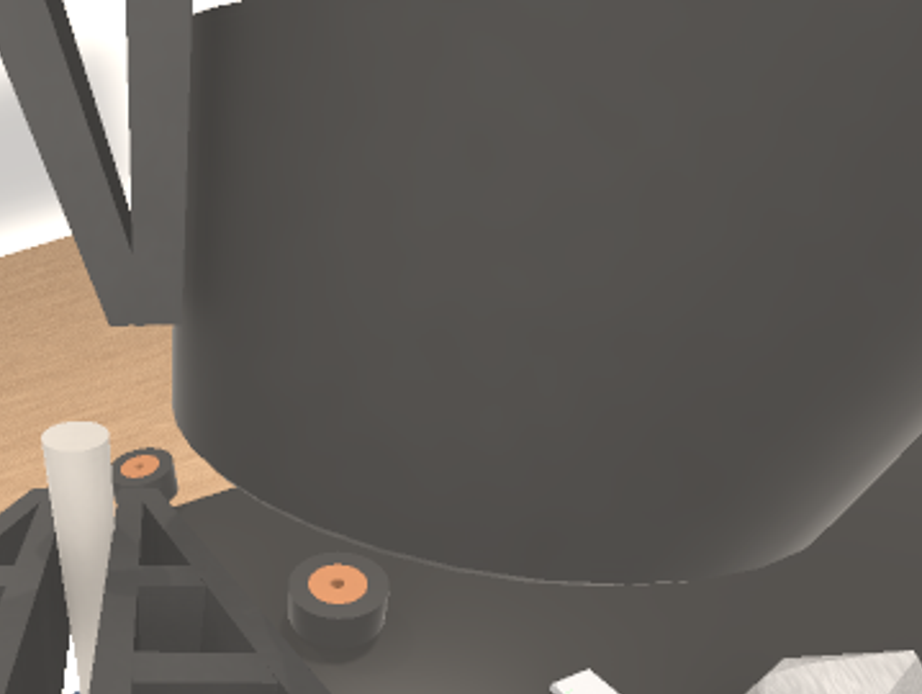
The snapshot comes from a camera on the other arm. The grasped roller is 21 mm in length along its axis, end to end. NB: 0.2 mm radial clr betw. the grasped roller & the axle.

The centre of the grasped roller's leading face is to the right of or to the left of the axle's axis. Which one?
right
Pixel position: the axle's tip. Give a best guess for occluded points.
[75, 435]
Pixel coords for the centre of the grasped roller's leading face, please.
[449, 412]
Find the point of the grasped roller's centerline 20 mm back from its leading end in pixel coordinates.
[592, 28]
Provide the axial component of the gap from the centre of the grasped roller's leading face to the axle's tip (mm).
2.1 mm
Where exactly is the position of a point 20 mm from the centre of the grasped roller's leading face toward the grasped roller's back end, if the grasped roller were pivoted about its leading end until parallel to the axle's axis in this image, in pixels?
[592, 28]
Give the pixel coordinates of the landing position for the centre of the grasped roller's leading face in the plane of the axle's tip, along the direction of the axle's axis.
[440, 438]
